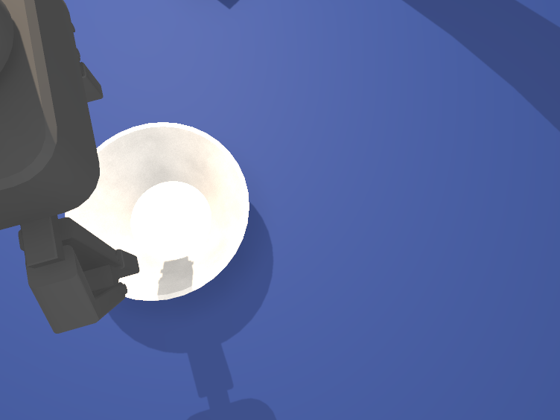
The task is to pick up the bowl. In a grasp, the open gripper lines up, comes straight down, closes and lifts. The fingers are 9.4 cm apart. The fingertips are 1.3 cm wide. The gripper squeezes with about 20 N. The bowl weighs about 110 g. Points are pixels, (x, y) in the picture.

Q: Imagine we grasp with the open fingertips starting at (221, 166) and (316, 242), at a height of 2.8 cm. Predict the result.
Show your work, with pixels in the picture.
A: Way in: a finger hits the bowl at (224, 150).
Answer: A finger hits the bowl on the way in.
